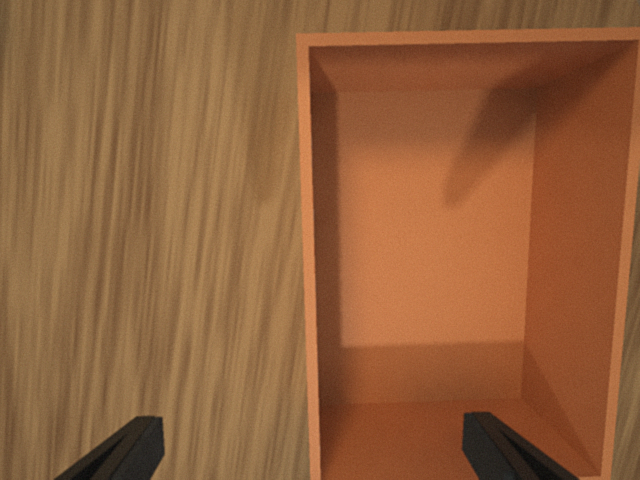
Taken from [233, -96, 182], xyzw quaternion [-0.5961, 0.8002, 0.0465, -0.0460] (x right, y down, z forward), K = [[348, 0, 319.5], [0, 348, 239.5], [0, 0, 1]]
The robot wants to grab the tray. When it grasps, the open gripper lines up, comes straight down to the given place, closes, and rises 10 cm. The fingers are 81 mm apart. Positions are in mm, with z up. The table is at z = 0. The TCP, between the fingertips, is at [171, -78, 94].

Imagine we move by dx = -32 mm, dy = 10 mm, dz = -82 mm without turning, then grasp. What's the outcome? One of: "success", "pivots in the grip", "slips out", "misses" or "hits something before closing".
success

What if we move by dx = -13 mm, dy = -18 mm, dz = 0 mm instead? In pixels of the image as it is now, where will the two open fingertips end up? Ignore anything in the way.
[242, 459] and [534, 455]

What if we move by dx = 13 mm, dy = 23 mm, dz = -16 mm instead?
[101, 384] and [360, 381]
